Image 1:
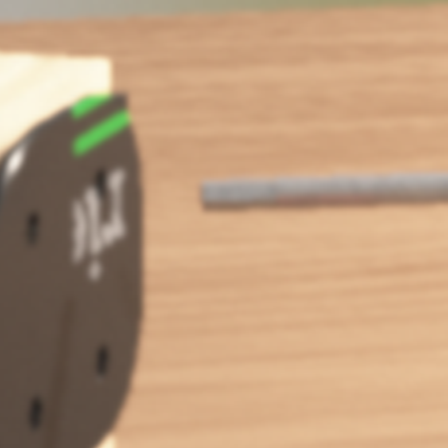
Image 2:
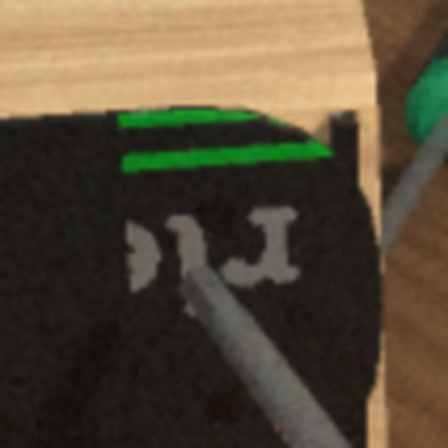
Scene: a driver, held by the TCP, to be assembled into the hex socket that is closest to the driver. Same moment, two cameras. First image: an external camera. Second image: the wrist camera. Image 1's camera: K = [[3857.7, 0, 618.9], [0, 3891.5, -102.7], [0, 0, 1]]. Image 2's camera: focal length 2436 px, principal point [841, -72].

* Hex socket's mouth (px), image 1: [100, 184]
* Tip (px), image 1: [201, 196]
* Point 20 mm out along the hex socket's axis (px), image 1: [241, 193]
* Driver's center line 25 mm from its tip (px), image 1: [389, 190]
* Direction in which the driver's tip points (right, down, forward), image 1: [-1.00, 0.03, -0.06]
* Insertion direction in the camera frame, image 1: [-0.98, -0.05, 0.21]
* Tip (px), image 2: [198, 282]
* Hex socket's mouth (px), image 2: [214, 215]
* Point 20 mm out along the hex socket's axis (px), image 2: [218, 302]
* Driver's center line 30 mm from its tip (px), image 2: [293, 410]
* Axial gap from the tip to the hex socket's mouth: 15.0 mm
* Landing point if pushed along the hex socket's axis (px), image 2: [196, 218]
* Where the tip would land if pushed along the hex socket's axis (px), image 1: [95, 189]

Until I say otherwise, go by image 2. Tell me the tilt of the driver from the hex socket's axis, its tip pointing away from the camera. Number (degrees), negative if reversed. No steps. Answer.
2

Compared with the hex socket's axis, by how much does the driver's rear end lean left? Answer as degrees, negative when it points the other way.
-16

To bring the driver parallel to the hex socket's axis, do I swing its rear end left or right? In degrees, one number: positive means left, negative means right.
16

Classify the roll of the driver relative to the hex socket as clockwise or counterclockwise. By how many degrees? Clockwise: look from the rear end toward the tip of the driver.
Can't tell exactly from this view: probably between 1° clockwise and 27° counterclockwise. A closer look or another angle would help.

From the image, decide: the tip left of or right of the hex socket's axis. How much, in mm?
Left, 1.9 mm
